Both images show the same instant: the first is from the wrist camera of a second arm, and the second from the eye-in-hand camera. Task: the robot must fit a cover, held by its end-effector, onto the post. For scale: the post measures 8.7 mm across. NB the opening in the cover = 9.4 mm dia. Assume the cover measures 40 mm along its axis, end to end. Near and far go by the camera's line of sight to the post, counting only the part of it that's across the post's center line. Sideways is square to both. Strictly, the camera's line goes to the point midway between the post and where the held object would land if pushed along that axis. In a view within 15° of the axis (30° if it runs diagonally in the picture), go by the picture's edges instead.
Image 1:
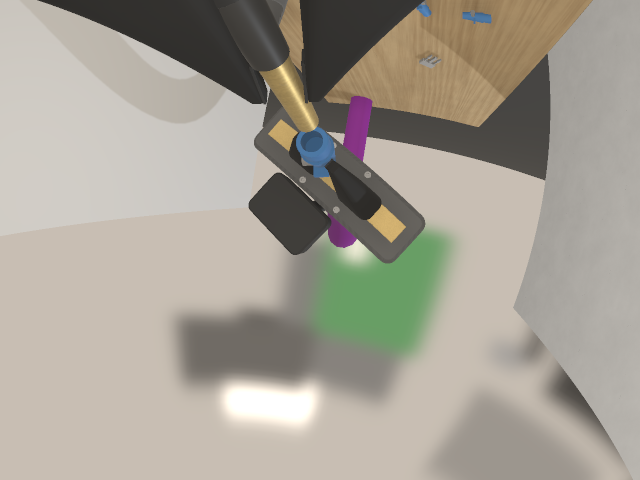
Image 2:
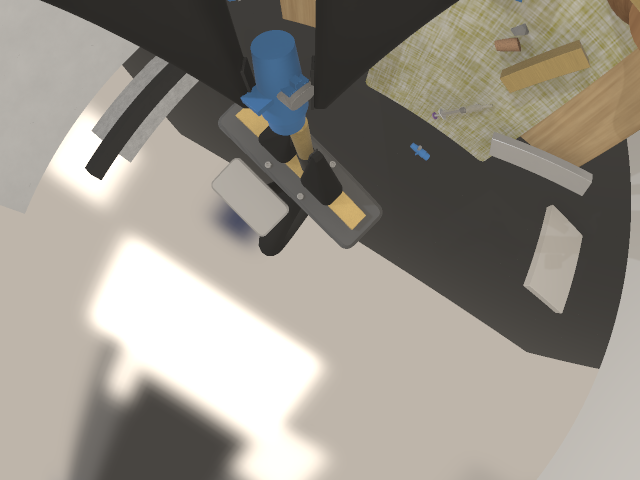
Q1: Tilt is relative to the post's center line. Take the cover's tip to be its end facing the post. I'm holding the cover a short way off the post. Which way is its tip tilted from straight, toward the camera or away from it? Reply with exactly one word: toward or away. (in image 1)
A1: toward
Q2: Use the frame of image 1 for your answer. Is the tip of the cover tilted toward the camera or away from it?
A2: toward
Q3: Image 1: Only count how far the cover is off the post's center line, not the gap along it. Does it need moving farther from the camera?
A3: Yes.
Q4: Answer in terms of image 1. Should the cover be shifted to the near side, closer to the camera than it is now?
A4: No
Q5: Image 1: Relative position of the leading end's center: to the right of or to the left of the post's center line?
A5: Left
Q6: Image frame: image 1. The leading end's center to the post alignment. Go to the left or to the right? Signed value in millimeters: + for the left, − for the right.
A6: -2.2
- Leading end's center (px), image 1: (311, 141)
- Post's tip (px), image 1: (307, 121)
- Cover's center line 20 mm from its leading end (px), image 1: (320, 153)
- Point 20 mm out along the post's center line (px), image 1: (317, 140)
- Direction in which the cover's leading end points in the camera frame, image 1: [-0.18, 0.07, -0.98]
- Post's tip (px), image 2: (296, 122)
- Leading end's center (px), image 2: (286, 119)
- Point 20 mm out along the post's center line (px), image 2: (289, 99)
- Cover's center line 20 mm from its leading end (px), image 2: (280, 88)
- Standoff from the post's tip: 10.7 mm
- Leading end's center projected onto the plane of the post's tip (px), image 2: (290, 130)
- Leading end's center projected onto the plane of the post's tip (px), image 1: (305, 131)
